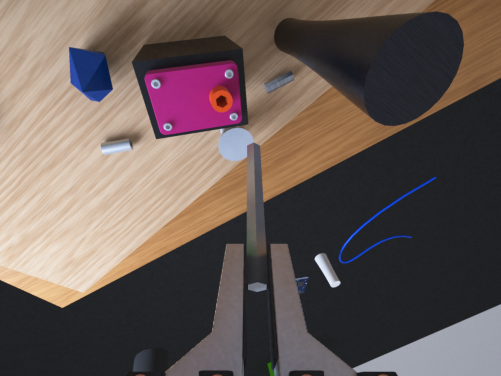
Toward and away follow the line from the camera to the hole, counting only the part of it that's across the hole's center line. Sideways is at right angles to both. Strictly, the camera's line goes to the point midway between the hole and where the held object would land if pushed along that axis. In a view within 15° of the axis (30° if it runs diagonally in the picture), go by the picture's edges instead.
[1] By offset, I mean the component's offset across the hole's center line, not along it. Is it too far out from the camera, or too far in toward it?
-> Too far out from the camera, 12.6 mm.
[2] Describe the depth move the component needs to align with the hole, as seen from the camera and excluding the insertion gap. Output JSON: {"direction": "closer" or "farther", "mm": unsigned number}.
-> {"direction": "closer", "mm": 12.6}
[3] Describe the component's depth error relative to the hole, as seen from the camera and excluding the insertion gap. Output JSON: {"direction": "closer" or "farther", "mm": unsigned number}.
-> {"direction": "farther", "mm": 12.6}
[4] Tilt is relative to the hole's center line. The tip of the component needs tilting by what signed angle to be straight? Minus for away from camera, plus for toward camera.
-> -2°
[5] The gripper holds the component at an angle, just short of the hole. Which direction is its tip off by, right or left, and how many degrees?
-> Right, 15 degrees
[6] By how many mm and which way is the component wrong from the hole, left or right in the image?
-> 4.0 mm right
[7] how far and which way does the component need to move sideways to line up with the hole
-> 4.0 mm left
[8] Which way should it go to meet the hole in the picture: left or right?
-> Left
